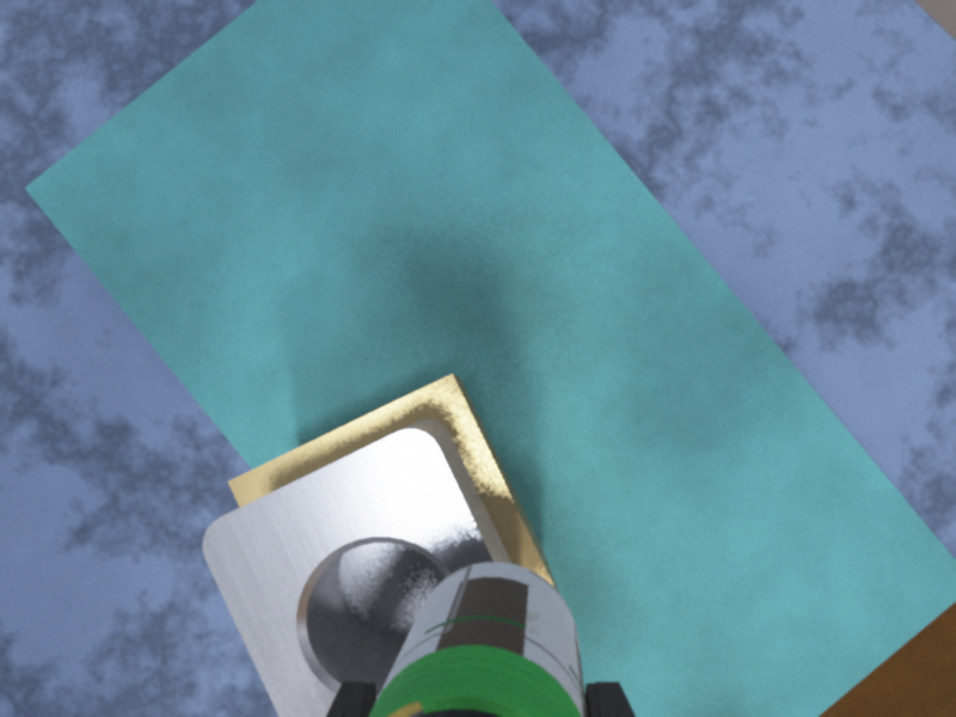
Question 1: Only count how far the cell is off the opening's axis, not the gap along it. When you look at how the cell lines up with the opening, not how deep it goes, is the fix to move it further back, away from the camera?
Yes

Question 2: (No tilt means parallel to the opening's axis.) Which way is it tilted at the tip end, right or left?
right

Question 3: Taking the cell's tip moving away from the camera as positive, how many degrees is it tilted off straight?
-3°

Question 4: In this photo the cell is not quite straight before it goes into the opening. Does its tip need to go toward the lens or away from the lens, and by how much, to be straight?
Away from the lens, 3°

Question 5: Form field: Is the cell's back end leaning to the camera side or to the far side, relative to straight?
The back end leans 3° to the far side.

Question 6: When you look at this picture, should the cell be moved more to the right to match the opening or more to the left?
left

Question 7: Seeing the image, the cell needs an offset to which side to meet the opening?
The left
